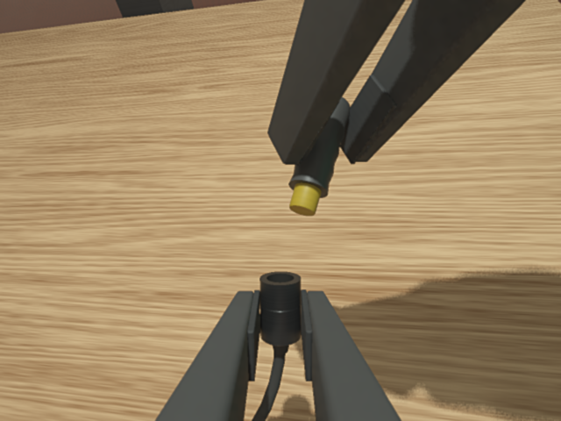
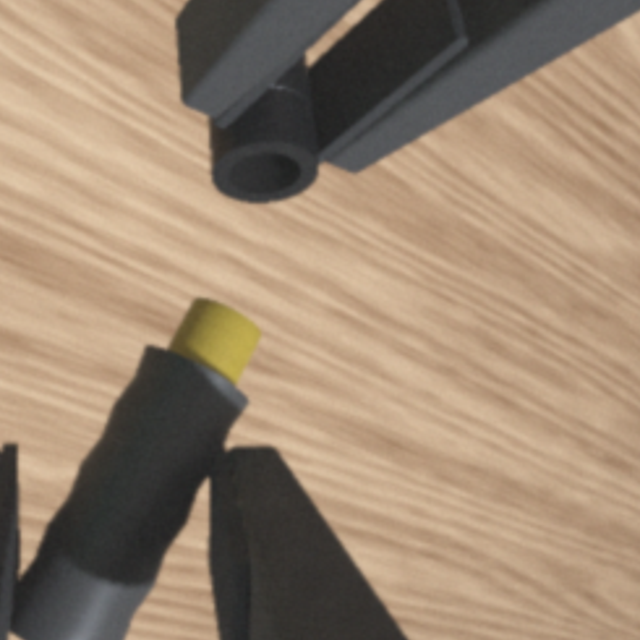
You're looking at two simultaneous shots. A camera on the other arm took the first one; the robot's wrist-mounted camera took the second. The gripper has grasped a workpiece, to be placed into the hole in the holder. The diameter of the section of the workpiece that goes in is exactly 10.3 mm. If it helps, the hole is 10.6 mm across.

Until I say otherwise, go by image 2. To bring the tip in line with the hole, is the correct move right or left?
right
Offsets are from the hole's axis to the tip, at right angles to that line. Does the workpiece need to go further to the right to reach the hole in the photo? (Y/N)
Y
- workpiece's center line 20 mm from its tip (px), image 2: (156, 449)
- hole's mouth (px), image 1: (280, 277)
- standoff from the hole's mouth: 25.9 mm
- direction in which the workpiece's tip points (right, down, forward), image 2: [0.48, -0.84, 0.23]
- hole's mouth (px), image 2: (264, 174)
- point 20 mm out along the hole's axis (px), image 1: (280, 226)
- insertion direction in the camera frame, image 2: [0.00, -0.85, 0.52]
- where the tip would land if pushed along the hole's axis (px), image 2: (219, 157)
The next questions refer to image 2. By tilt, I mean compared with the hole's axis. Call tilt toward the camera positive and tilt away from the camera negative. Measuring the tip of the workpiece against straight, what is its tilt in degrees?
+11°
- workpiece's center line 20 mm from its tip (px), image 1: (315, 164)
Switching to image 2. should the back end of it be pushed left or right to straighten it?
right
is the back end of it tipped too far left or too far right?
left
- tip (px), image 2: (228, 316)
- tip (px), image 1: (301, 210)
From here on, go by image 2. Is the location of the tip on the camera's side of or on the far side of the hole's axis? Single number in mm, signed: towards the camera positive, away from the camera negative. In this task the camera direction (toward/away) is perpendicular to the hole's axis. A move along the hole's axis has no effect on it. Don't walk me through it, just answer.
5.0
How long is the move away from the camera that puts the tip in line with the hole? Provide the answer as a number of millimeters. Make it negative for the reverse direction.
5.0
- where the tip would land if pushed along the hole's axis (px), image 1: (301, 277)
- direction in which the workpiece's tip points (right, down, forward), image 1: [-0.28, 0.91, -0.31]
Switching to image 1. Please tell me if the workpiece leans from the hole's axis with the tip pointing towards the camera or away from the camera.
towards
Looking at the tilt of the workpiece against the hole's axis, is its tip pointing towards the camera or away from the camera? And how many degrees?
29° towards
